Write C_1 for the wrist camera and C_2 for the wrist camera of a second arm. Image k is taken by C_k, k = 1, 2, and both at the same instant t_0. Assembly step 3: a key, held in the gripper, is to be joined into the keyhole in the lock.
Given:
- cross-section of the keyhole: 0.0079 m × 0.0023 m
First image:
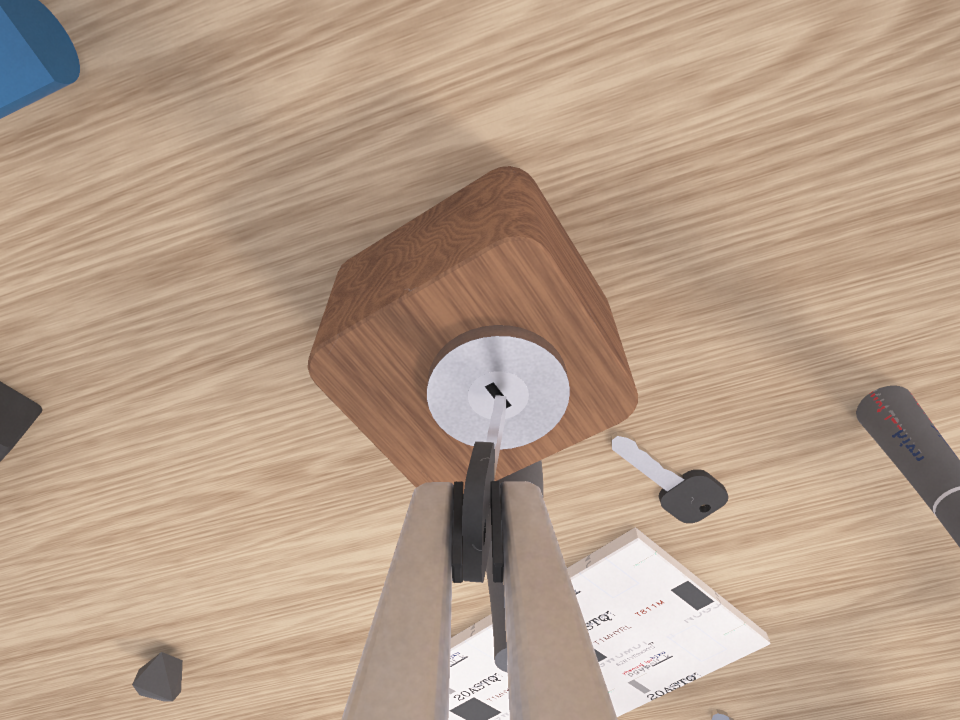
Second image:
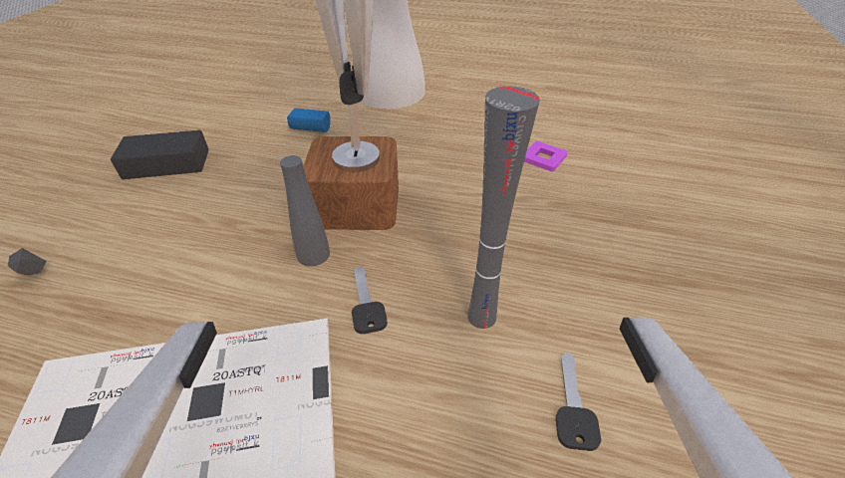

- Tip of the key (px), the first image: (501, 401)
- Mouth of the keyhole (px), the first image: (498, 396)
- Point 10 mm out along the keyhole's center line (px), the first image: (499, 425)
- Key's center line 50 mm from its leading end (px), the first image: (472, 545)
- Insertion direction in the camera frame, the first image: [-0.01, -0.57, 0.82]
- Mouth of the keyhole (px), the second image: (355, 153)
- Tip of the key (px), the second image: (356, 150)
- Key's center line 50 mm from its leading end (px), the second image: (350, 72)
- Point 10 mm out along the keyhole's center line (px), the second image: (354, 140)
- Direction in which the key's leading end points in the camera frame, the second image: [0.00, 0.87, 0.50]
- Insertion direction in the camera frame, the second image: [0.01, 0.73, 0.69]
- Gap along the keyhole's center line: 2.5 mm
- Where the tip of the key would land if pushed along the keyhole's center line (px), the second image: (357, 153)
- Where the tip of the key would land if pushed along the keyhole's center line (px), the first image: (501, 394)

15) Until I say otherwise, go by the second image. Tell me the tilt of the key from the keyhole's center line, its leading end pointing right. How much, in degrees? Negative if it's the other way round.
-3

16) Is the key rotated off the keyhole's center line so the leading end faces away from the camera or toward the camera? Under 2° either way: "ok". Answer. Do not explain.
Toward

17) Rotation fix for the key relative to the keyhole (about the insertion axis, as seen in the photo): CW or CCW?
CCW

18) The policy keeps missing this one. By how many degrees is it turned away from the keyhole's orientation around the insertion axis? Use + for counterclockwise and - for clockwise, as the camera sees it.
-32°

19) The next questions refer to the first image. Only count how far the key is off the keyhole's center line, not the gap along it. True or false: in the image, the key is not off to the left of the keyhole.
True

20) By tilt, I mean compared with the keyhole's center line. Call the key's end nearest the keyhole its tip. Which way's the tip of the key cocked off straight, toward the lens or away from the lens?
Away
